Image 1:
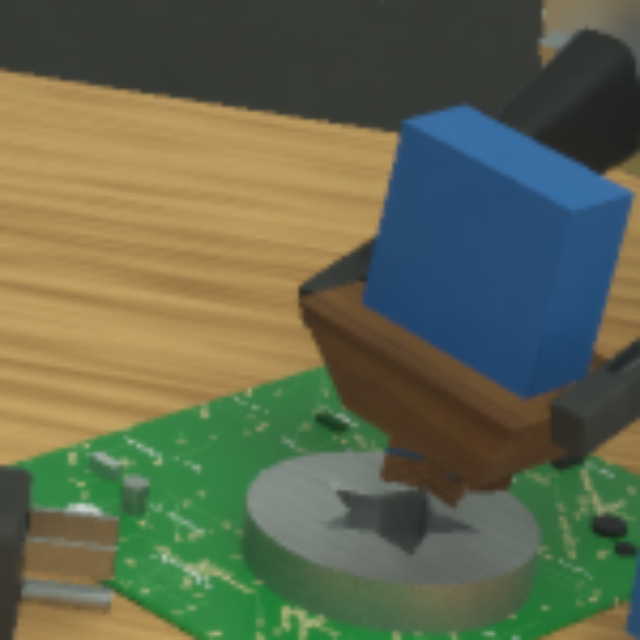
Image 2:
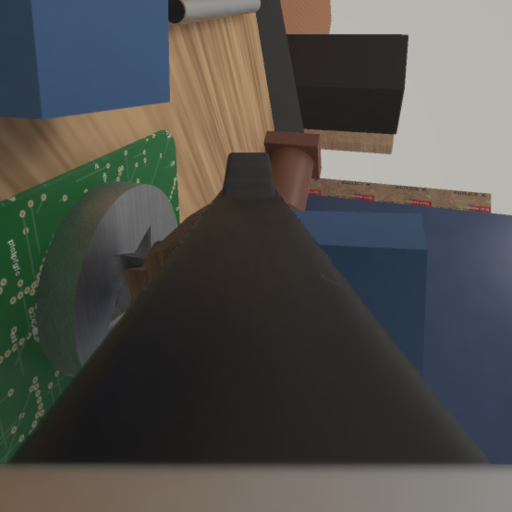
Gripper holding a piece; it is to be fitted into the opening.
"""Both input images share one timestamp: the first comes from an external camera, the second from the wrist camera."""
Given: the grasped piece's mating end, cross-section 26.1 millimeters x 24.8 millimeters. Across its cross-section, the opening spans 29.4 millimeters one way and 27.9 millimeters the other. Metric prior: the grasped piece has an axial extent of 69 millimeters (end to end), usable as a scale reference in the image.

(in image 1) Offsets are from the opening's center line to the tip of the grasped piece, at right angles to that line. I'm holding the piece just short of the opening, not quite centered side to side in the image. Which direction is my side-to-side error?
Rightward.
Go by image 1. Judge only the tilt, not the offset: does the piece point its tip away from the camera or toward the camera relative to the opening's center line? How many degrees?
away, 3°
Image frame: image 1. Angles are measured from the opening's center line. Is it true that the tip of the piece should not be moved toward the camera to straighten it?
No
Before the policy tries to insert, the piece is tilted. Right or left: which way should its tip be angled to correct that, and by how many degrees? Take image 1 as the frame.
Right, 5 degrees
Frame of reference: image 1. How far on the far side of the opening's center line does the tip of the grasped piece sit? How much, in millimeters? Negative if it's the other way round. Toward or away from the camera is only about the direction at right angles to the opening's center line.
5
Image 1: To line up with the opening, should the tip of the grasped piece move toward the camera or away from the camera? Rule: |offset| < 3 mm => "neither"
toward
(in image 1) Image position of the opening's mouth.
(392, 515)
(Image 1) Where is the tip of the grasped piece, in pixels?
(439, 475)
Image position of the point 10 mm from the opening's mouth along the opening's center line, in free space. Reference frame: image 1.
(399, 469)
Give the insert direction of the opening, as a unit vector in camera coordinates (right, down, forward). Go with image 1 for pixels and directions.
[-0.07, 0.93, 0.37]
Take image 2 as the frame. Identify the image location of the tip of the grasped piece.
(146, 290)
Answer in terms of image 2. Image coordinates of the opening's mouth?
(137, 280)
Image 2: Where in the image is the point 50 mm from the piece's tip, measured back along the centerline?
(332, 307)
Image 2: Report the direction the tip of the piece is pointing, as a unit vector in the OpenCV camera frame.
[-0.95, -0.01, 0.31]
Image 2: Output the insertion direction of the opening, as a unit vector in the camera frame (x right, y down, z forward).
[-0.96, -0.10, 0.27]
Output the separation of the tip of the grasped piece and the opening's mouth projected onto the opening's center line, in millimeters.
8 mm
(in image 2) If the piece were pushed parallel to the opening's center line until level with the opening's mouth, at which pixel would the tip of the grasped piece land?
(120, 285)
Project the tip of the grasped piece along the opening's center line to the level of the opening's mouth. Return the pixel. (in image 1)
(433, 511)
